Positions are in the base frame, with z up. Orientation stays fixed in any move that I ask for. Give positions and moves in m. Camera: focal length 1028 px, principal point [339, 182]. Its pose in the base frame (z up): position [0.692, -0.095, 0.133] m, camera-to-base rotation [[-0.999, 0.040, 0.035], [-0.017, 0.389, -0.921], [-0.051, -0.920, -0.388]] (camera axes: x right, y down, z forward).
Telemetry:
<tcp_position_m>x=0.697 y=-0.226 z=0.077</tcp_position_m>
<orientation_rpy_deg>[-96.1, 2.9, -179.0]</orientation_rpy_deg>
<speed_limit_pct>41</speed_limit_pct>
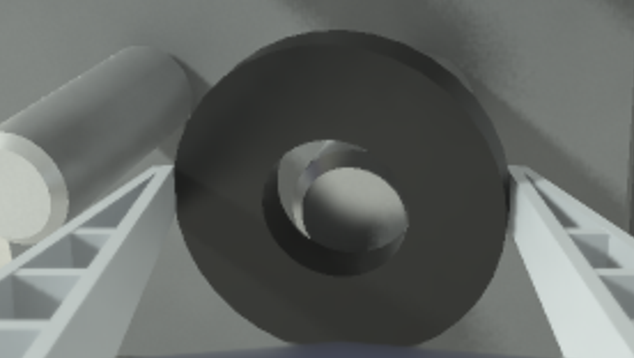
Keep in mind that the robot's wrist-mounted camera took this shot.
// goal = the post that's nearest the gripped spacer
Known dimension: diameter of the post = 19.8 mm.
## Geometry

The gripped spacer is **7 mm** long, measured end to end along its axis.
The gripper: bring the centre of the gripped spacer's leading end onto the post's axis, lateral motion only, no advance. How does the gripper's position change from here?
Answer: x=0.000 y=0.000 z=-0.006
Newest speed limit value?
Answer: 41%
